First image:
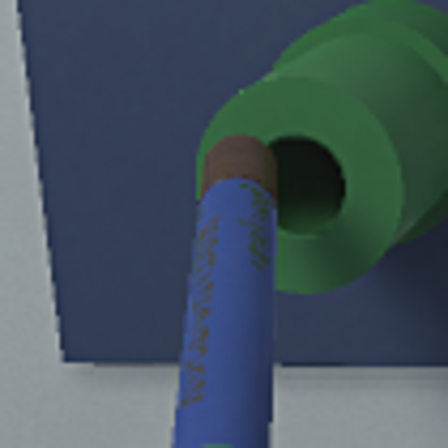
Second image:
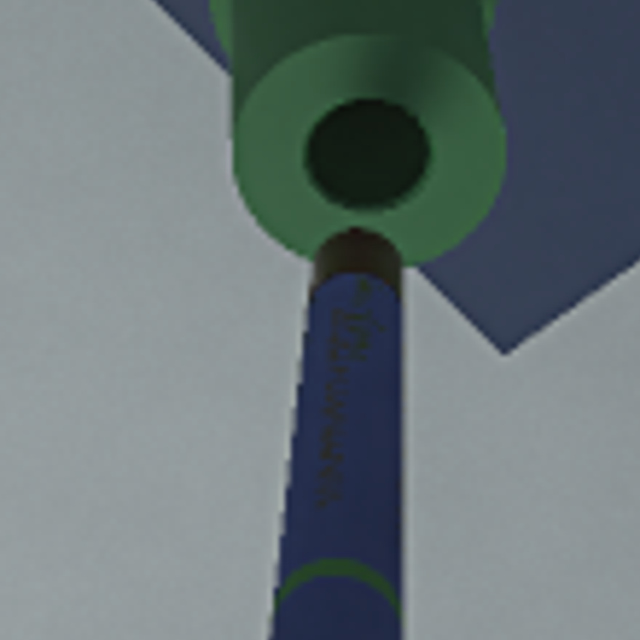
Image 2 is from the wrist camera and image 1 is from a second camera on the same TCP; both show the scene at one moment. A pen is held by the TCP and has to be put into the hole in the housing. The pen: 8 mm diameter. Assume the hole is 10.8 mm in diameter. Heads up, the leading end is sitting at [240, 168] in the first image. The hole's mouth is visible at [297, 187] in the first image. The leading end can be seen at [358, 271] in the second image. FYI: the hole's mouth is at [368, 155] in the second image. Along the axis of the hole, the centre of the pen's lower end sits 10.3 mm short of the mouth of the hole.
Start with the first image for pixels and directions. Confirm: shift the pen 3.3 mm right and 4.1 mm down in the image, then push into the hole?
Not yet. Swing the pen's tail end 16° left and 7° up in the image, pivoting on its leading end. Then make that move, and slide it straight in.
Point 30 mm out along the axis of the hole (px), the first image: [212, 253]
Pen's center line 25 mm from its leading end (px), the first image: [234, 255]
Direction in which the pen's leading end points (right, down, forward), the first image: [-0.01, -0.54, 0.84]
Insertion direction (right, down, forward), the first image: [0.27, -0.42, 0.87]
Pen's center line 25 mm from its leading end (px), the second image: [353, 364]
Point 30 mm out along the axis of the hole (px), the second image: [388, 358]
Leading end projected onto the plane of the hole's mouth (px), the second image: [352, 205]
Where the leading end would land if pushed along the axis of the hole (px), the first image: [269, 148]
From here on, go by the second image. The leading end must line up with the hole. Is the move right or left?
Right
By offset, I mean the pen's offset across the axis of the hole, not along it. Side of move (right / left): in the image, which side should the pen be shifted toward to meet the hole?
Right
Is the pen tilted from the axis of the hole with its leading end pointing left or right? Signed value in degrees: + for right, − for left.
+2
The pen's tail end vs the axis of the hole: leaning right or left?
Left
